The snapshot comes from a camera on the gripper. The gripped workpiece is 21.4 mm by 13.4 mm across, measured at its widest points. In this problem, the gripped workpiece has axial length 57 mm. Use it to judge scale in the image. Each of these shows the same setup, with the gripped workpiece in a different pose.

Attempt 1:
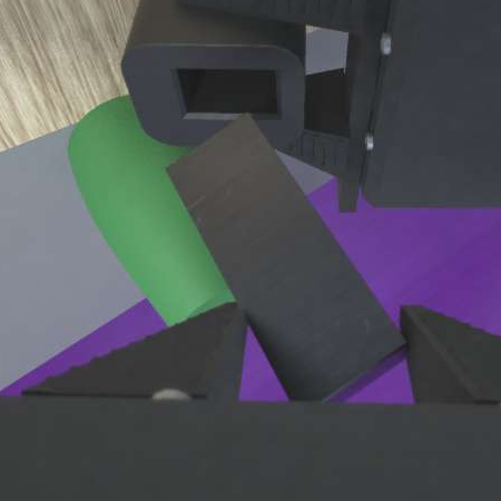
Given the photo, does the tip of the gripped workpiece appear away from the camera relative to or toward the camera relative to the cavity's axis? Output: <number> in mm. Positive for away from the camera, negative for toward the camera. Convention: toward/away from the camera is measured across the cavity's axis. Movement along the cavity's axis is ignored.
-0.1

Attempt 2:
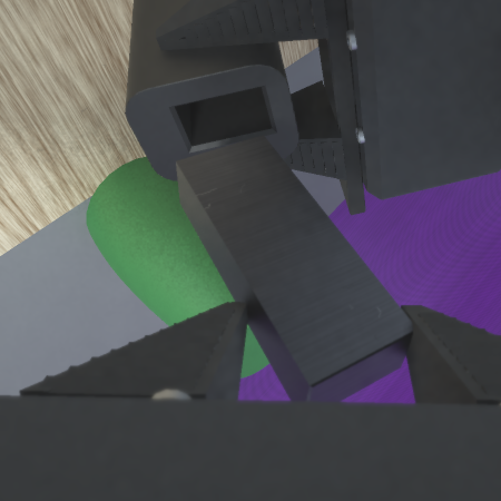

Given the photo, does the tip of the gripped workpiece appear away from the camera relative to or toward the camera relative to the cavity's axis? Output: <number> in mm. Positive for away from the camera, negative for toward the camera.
-5.7

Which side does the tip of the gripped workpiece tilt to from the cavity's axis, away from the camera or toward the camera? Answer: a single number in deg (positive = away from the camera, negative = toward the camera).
2.4

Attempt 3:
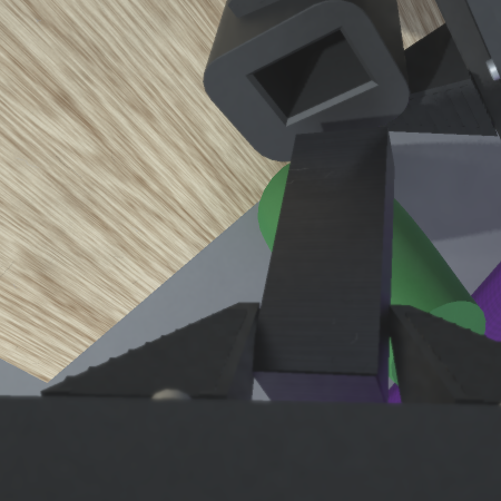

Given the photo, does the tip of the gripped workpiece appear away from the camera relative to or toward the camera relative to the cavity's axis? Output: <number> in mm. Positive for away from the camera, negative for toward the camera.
14.0

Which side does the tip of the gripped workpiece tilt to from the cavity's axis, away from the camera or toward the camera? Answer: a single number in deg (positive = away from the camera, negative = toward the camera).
-2.6

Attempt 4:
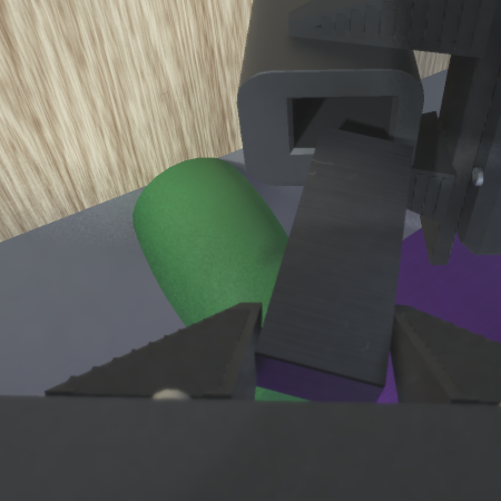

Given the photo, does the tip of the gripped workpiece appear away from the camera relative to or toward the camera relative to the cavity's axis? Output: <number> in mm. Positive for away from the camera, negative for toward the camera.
5.7

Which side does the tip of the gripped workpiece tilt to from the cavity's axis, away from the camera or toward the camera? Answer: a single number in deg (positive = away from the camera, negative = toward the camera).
-0.4

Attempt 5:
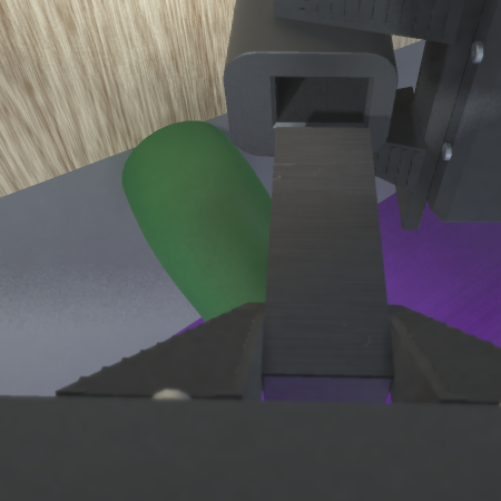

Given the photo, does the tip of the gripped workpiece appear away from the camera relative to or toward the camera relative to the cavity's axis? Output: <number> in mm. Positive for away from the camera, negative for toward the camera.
0.0

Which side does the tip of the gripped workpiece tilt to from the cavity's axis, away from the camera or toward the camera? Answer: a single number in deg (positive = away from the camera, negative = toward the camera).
0.0

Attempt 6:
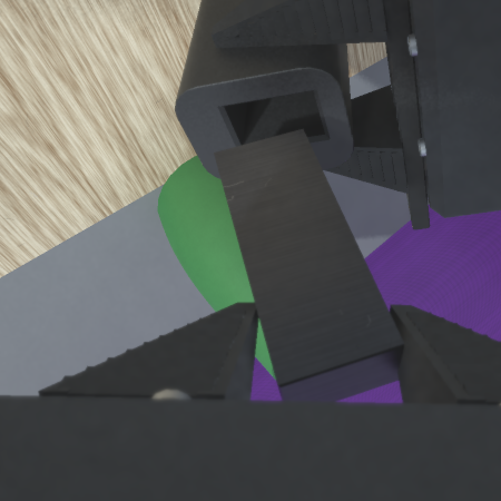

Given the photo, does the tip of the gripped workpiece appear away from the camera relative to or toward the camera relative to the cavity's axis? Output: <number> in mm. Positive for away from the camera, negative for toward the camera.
-1.0

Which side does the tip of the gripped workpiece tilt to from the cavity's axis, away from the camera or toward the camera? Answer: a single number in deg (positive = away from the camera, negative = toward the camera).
5.6

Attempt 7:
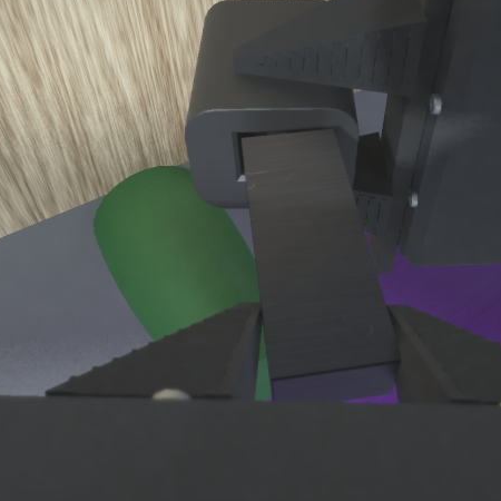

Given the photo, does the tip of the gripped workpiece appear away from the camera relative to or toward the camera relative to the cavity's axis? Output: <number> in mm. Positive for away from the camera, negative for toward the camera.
-6.6

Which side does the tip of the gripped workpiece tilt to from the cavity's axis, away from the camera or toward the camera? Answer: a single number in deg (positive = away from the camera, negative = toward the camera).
-0.1

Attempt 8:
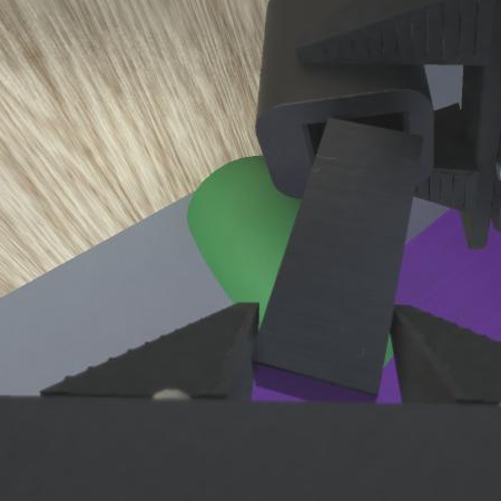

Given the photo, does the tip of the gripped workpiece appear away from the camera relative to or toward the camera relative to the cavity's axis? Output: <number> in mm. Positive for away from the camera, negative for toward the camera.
-5.7

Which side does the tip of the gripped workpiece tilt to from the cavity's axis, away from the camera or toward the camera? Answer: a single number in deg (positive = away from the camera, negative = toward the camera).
-0.9
